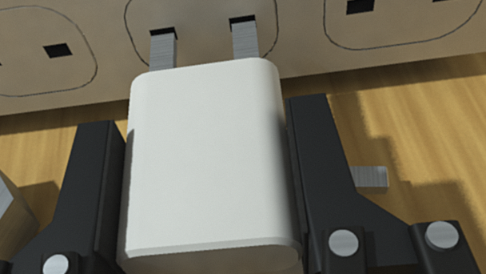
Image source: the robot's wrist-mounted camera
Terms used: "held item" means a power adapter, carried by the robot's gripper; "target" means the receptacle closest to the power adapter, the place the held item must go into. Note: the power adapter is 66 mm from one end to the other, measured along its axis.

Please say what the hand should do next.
It's lined up and straight, so slide it straight in.

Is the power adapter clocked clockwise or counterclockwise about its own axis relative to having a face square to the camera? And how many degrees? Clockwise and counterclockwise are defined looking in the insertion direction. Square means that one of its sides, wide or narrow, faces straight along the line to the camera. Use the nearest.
Counterclockwise, 9 degrees

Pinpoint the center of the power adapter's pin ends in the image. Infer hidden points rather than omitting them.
(203, 32)

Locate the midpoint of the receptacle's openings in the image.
(202, 29)

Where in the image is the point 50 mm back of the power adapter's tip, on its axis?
(207, 194)

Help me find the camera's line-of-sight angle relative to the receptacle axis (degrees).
41 degrees

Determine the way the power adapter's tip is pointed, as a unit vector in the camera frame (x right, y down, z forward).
[-0.02, -0.83, 0.55]

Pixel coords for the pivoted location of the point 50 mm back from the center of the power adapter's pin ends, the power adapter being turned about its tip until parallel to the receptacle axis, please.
(206, 193)

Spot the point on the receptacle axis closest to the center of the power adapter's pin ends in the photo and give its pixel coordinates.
(202, 33)

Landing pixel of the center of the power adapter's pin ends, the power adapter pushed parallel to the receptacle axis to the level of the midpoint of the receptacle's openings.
(203, 28)

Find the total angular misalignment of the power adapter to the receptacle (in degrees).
0 degrees
